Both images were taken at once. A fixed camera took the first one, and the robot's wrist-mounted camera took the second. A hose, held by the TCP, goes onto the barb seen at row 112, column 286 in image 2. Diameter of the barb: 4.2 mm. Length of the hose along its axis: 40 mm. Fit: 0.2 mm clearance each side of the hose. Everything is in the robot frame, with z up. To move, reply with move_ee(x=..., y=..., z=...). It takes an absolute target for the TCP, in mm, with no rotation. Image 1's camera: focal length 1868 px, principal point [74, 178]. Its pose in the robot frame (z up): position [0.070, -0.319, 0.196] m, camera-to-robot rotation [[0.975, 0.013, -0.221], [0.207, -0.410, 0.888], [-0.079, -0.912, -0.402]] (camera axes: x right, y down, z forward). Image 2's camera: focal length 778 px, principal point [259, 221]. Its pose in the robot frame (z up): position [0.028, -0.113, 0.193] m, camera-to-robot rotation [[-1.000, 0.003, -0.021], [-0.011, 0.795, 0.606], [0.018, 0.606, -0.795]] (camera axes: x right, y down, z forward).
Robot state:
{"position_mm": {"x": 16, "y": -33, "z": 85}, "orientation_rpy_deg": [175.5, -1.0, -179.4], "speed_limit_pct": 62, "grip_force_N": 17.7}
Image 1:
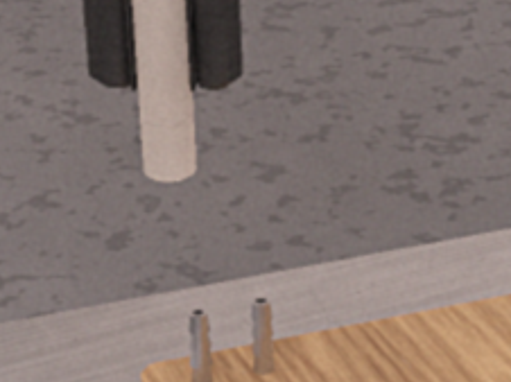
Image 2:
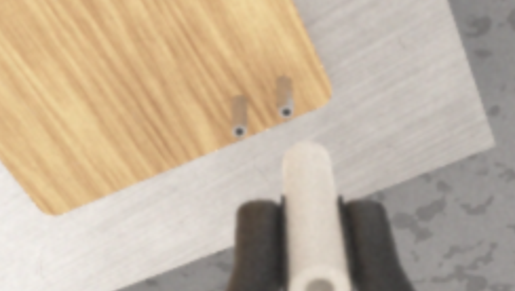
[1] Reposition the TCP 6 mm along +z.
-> move_ee(x=16, y=-33, z=91)

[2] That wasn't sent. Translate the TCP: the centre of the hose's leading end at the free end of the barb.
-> move_ee(x=18, y=-26, z=54)
